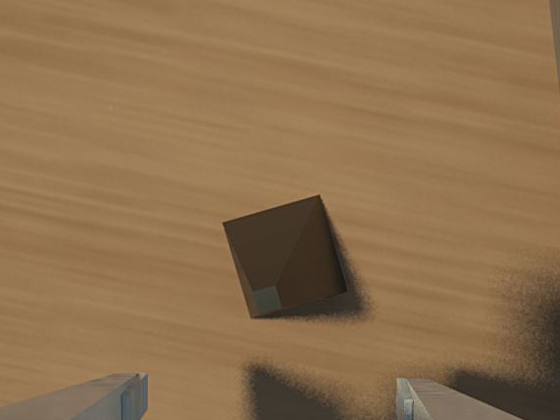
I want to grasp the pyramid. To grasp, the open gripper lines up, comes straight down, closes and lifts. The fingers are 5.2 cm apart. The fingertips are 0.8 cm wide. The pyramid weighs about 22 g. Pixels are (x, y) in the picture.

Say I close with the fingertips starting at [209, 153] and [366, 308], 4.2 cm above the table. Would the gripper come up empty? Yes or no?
Yes
